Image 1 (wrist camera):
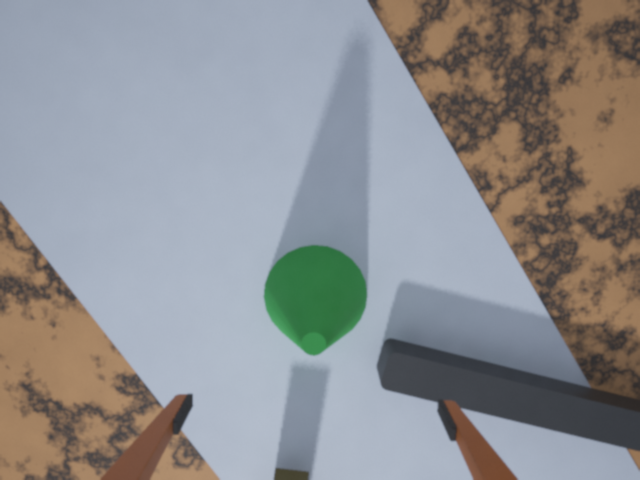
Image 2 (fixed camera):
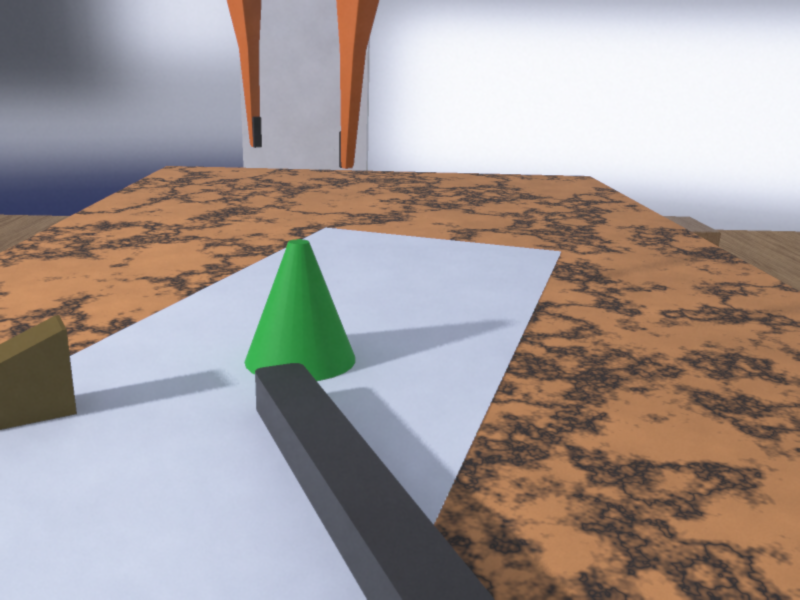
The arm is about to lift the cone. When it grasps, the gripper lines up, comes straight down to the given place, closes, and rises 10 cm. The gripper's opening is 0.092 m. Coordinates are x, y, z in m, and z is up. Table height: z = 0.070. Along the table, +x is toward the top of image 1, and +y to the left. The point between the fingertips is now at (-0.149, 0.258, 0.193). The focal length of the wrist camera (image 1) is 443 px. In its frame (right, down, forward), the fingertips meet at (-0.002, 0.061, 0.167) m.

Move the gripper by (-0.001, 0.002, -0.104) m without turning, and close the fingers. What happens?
It's held firmly, and lifts cleanly.

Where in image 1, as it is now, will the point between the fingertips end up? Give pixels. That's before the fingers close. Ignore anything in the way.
(315, 309)

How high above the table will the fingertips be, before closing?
0.019 m

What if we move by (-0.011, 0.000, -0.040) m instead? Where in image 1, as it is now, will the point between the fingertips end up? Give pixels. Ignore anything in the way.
(316, 376)

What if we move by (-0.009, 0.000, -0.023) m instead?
(316, 390)

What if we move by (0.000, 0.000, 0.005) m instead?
(315, 409)

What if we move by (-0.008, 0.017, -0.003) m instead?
(271, 415)

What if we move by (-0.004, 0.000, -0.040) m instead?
(316, 363)

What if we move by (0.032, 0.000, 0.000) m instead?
(315, 322)

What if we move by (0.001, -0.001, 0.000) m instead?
(317, 399)
